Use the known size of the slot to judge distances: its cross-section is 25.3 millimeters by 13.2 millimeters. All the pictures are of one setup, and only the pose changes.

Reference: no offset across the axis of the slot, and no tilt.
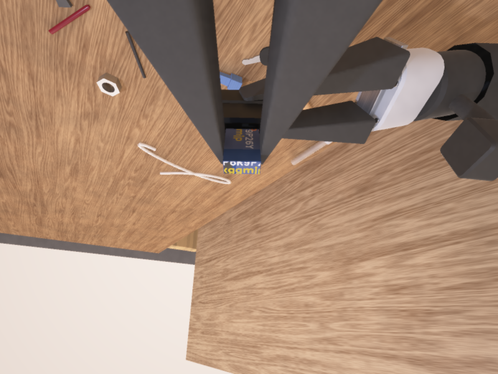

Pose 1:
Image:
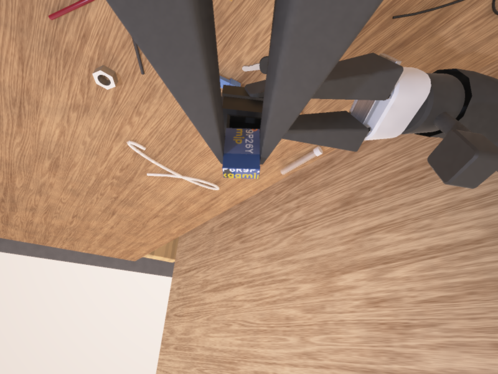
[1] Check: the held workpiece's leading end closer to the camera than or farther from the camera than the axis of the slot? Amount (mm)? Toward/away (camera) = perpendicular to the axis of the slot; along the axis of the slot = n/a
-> Closer, 0.4 mm
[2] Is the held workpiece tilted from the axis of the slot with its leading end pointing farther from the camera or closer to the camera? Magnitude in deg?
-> Closer, 14°
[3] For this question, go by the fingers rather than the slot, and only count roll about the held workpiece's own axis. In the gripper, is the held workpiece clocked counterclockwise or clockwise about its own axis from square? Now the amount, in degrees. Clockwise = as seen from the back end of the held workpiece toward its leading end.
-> 0°
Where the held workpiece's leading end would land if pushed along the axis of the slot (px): (242, 126)
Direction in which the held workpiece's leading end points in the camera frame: [0.02, -0.86, 0.51]
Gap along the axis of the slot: 9.7 mm

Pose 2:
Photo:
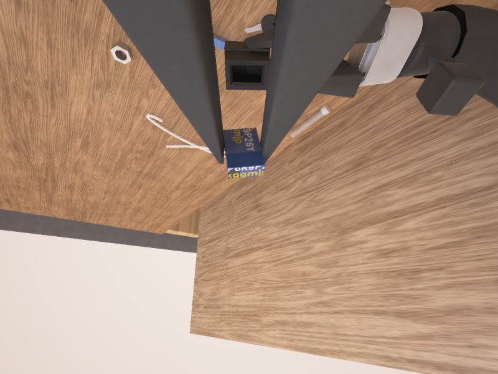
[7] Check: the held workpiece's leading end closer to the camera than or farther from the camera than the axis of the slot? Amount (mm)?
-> Farther, 11.0 mm
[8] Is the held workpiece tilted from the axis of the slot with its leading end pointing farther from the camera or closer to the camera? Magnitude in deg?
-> Closer, 6°
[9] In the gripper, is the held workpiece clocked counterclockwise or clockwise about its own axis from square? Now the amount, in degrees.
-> 0°
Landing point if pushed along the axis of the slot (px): (240, 88)
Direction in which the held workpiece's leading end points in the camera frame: [-0.15, -0.83, 0.55]
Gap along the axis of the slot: 65.8 mm

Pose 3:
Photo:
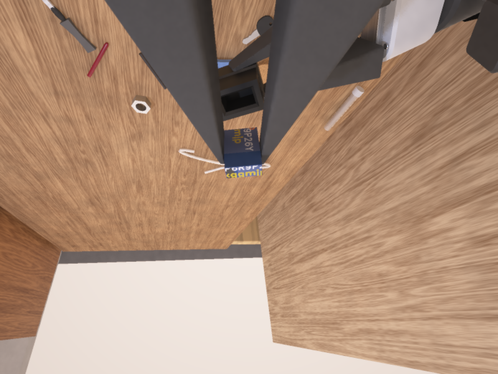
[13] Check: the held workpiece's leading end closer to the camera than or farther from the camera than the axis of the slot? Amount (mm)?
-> Farther, 7.1 mm
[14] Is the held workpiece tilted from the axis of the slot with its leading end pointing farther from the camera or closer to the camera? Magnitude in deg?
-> Closer, 6°
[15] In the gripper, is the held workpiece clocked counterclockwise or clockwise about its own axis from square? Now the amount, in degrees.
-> Counterclockwise, 5°
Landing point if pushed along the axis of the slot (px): (240, 110)
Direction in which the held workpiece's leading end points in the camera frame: [-0.07, -0.82, 0.56]
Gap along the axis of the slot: 30.8 mm

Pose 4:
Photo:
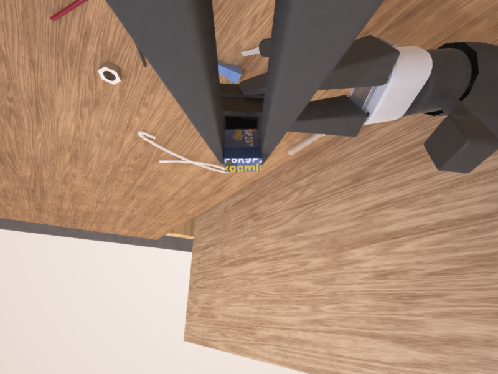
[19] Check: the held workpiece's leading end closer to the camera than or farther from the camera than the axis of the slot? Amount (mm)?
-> Closer, 3.4 mm
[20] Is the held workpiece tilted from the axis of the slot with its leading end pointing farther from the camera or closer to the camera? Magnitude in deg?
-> Farther, 7°
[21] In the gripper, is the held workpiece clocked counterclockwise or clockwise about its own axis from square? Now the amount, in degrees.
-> 0°
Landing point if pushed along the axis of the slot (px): (241, 122)
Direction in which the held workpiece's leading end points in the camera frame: [-0.06, -0.69, 0.72]
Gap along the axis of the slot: 16.7 mm
